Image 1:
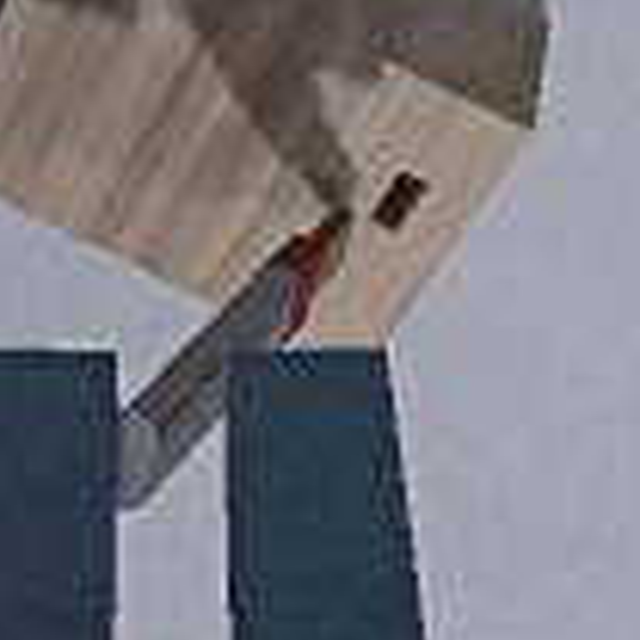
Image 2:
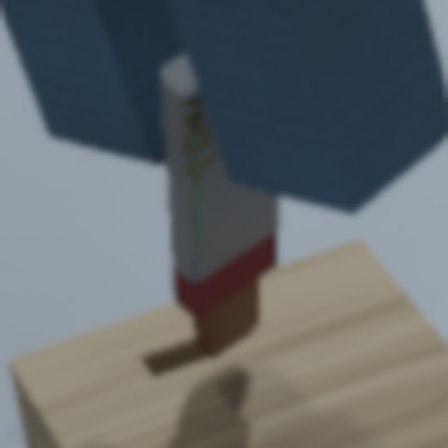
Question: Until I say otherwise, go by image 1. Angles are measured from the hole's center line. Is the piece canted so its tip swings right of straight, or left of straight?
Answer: Right
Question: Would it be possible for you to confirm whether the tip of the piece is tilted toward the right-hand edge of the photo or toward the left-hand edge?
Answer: It is tilted toward the right-hand edge.
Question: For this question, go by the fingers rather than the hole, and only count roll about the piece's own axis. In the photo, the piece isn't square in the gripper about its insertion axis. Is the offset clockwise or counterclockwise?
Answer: Clockwise
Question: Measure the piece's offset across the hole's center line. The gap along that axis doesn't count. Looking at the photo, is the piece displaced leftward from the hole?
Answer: Yes
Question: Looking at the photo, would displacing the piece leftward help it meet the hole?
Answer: No
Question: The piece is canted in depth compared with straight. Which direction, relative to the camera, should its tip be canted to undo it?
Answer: Toward the camera
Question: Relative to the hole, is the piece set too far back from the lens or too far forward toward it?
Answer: Too far back from the lens, 2 mm.
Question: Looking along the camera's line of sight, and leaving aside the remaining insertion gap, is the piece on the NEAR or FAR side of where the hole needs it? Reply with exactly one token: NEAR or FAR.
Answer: FAR
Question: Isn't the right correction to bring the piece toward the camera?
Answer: Yes
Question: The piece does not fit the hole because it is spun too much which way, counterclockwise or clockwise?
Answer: counterclockwise
